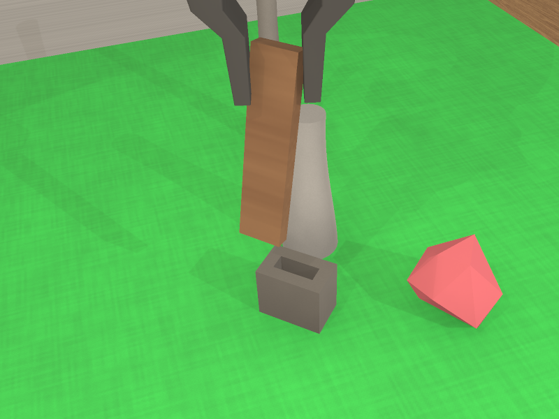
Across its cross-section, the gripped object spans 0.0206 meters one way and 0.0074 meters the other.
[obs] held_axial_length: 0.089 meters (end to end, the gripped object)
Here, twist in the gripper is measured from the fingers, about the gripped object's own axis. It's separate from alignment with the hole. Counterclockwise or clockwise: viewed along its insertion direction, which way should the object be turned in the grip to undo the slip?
It should be turned counterclockwise in the grip.
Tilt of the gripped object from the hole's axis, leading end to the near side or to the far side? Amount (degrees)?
near side, 9°
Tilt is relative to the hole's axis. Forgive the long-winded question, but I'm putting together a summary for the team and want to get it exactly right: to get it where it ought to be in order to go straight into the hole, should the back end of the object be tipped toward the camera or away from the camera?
Toward
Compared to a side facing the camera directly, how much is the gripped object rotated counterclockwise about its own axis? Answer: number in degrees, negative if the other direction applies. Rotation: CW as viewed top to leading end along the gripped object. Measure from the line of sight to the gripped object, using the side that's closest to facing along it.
-26
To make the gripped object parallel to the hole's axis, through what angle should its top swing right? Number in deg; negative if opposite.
-8
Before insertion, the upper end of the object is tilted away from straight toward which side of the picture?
Right
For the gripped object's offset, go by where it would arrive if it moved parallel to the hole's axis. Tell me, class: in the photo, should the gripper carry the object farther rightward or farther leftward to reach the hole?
It should carry it farther rightward.
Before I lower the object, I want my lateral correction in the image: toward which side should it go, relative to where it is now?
The right.
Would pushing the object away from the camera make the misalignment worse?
No
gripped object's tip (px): (262, 236)
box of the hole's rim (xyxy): [273, 256, 319, 280]
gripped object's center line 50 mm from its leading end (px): (271, 136)
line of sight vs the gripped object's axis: 56°
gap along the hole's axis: 30.4 mm
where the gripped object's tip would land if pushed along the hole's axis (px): (266, 281)
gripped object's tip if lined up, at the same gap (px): (294, 222)
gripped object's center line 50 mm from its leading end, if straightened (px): (255, 145)
